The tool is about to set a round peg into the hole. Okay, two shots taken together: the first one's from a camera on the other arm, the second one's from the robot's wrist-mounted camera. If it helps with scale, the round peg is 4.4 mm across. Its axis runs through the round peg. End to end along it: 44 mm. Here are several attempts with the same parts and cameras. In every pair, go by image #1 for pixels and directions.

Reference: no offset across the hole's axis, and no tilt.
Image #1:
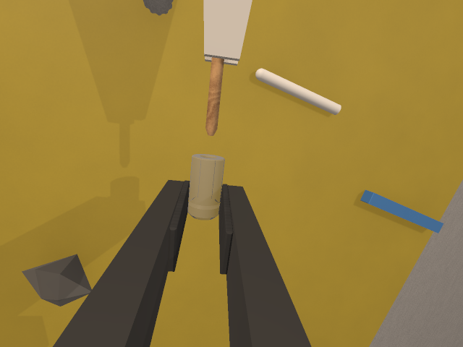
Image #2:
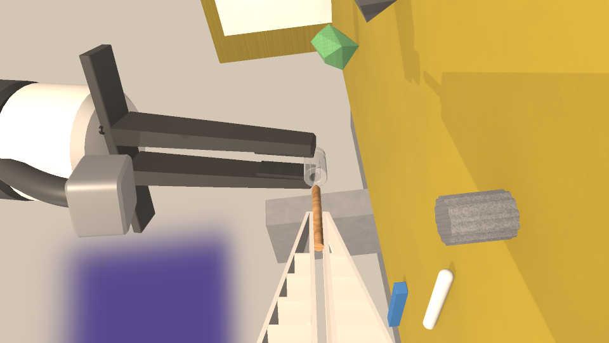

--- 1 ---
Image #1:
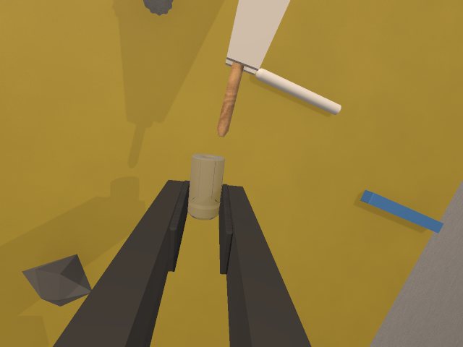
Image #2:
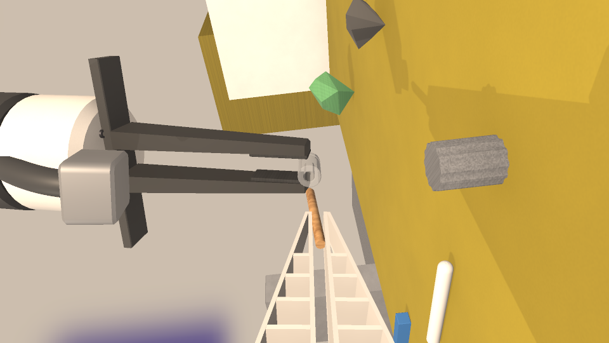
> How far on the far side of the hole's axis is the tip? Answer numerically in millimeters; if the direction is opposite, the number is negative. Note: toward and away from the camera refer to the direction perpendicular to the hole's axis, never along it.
0.1

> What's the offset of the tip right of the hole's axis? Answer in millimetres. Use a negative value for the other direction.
3.9

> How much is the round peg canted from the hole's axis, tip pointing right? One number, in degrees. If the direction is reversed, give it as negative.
-7.7
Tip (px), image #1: [221, 136]
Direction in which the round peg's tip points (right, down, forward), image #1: [-0.24, 0.97, 0.10]
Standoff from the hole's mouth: 8.1 mm
